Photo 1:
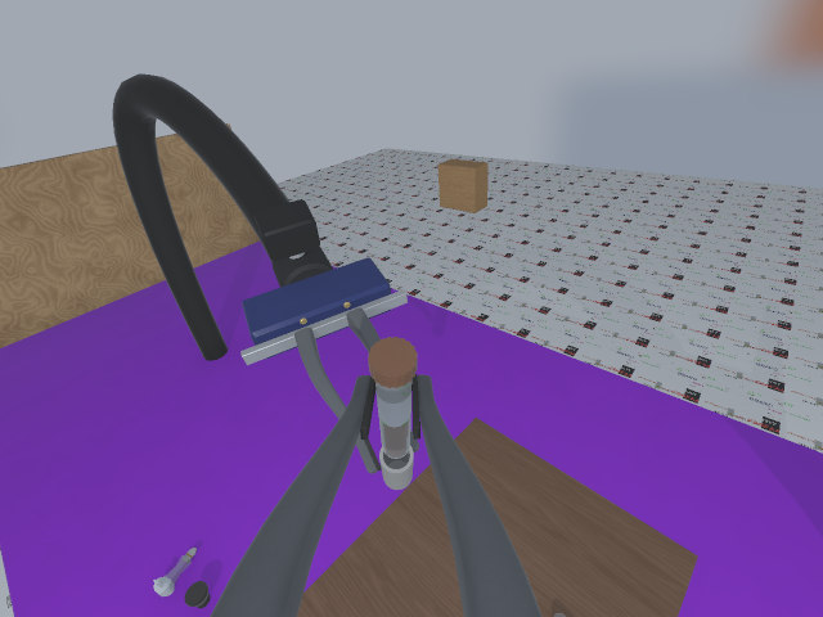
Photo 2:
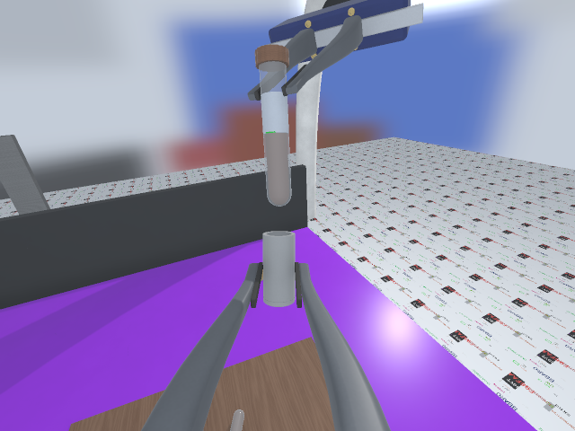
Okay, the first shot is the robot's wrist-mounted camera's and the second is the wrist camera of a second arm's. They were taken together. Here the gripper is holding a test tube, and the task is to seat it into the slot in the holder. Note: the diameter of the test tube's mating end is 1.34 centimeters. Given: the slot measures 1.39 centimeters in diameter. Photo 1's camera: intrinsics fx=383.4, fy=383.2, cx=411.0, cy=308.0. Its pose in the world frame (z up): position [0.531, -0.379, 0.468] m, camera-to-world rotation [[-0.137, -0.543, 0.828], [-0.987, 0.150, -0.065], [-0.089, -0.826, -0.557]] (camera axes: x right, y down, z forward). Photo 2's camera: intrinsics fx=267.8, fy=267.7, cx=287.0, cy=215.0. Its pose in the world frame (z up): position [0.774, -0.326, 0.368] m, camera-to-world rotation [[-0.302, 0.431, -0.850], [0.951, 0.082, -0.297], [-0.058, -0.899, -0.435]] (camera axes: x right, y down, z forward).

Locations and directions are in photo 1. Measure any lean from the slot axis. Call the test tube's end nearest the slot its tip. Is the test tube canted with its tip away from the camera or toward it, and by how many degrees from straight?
Tip toward the camera, 6°

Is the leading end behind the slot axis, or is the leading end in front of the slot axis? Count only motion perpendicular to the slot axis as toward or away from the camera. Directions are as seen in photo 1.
In front

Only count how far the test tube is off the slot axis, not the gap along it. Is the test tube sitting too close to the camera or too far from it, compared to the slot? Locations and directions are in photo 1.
Too close

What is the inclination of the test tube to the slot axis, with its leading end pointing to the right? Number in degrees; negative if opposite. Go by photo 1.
-1
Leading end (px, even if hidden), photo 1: (396, 449)
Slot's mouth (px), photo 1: (396, 455)
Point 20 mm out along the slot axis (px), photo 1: (395, 442)
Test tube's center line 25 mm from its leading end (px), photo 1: (395, 425)
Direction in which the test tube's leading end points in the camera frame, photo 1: [-0.01, 0.68, 0.74]
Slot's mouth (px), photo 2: (278, 233)
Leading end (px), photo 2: (279, 206)
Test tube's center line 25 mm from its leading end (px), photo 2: (277, 159)
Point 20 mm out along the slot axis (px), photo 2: (278, 197)
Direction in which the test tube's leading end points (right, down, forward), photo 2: [0.05, 0.98, 0.19]
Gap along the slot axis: 1.51 cm
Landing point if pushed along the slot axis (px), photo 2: (279, 233)
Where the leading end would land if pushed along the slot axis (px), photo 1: (396, 458)
